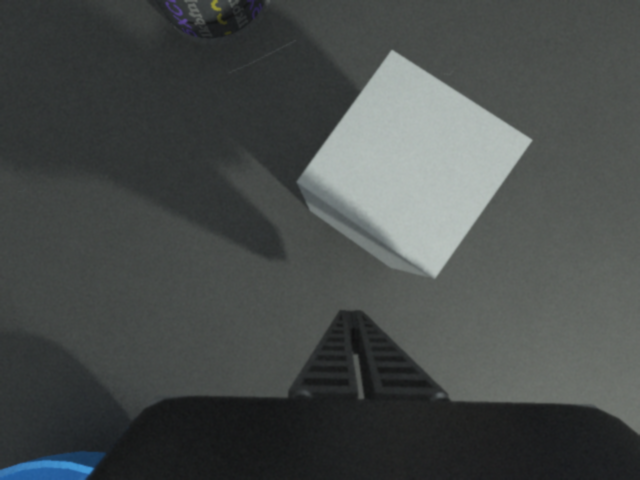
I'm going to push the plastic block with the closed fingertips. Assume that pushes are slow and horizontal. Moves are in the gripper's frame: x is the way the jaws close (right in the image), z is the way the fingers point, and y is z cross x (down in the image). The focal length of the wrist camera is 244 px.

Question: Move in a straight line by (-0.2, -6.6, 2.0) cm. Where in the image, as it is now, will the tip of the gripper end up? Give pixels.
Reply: (344, 182)

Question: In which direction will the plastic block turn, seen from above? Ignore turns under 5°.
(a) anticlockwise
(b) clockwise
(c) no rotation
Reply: b

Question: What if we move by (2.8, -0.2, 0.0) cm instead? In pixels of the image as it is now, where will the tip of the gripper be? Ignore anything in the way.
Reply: (409, 320)

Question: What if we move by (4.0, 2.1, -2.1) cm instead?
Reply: (450, 397)
